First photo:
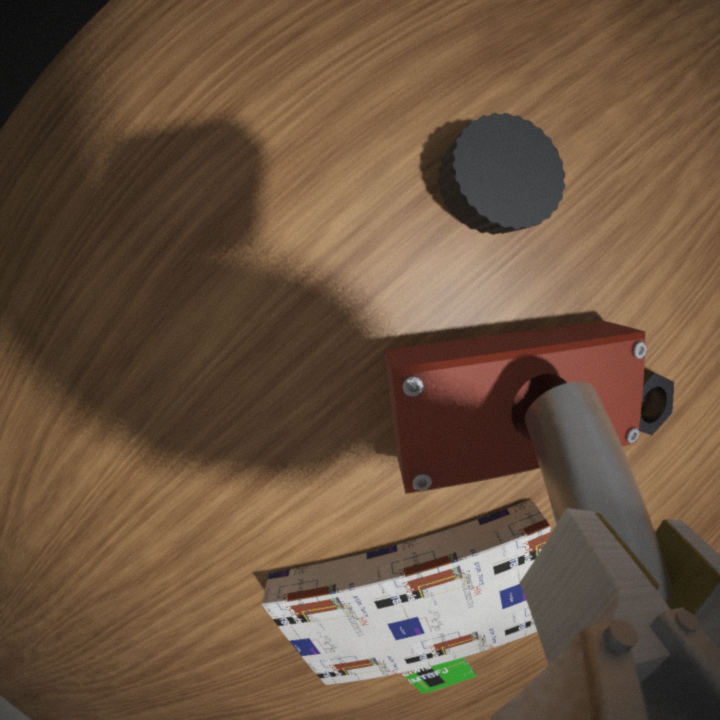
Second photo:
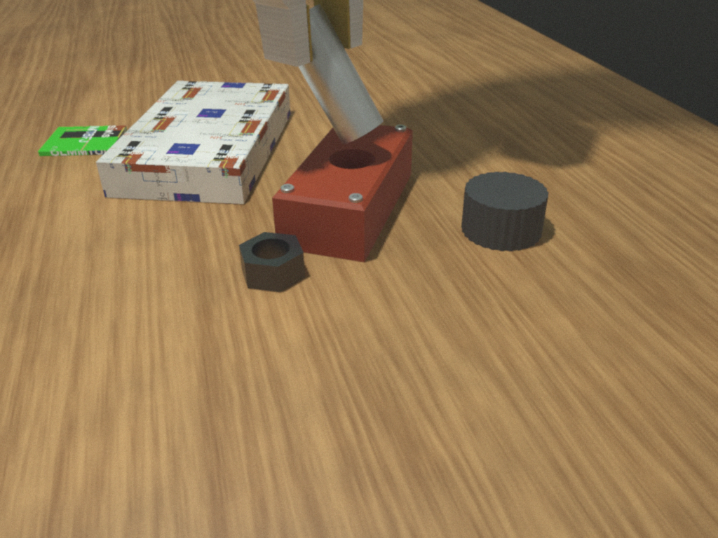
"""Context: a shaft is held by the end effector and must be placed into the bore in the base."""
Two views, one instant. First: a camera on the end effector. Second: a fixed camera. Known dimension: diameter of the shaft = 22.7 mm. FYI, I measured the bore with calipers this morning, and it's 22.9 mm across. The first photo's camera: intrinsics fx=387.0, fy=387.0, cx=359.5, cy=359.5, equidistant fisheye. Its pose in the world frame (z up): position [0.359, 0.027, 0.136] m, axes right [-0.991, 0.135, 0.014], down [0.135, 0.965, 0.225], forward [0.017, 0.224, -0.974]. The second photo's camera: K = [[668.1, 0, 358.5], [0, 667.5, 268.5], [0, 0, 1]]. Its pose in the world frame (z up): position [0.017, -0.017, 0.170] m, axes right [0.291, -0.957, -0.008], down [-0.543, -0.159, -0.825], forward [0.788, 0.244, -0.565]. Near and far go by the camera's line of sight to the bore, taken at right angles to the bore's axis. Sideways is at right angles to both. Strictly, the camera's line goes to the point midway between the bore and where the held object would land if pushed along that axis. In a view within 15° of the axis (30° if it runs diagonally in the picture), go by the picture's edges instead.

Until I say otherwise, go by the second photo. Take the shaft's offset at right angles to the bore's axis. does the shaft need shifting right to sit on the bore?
no

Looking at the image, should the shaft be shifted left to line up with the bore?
Yes

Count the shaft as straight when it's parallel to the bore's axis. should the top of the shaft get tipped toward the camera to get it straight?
yes

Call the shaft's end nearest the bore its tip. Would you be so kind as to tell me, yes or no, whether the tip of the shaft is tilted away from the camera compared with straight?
No

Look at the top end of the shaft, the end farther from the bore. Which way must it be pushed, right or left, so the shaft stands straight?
Right
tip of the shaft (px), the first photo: (561, 408)
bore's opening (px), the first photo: (543, 408)
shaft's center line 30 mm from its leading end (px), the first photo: (596, 503)
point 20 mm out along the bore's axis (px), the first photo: (573, 432)
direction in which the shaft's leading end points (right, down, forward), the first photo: [-0.02, -0.71, 0.71]
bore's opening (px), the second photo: (351, 158)
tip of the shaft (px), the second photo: (362, 131)
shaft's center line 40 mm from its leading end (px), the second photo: (320, 55)
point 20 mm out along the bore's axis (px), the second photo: (351, 120)
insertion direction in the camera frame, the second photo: [0.01, 0.82, 0.57]
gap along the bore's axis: 14.3 mm
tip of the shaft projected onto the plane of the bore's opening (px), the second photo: (362, 159)
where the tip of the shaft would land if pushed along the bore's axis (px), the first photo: (540, 393)

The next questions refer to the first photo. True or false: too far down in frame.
False

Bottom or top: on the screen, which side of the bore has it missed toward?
top
